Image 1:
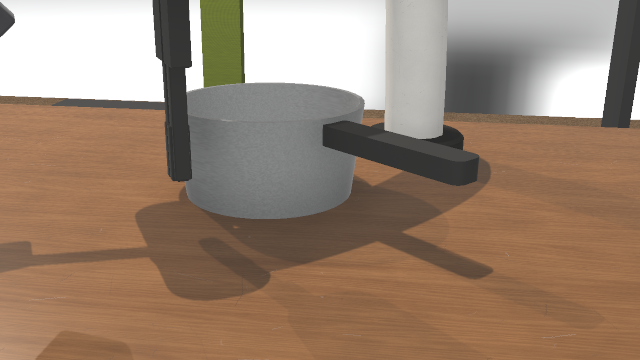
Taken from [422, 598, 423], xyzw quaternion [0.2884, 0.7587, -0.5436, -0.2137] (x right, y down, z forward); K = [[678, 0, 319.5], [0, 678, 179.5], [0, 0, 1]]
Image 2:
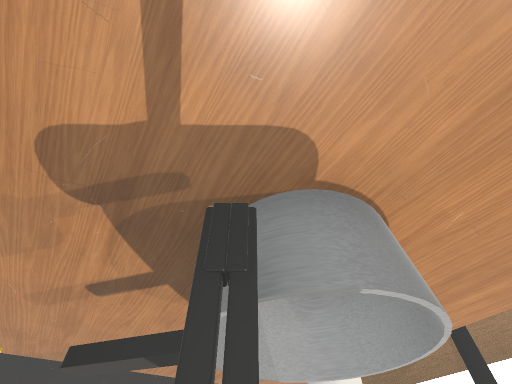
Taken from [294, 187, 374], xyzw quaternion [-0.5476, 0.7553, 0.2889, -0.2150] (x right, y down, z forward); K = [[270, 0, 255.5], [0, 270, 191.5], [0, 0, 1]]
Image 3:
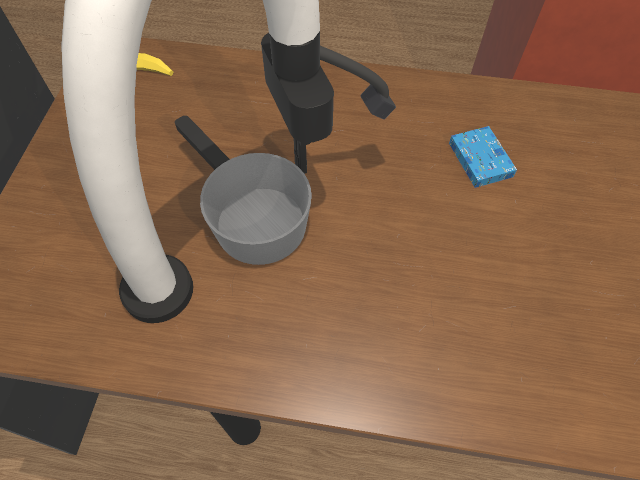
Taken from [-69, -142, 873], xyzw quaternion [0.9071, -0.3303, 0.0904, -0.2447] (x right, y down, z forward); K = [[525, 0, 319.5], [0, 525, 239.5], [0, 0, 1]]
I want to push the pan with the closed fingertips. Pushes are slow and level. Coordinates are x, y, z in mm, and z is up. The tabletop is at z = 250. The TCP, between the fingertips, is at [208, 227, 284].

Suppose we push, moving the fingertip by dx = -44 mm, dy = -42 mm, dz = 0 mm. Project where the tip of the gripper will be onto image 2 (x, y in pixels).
[330, 247]

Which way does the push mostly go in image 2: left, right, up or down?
right

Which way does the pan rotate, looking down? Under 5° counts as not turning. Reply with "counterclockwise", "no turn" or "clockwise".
clockwise
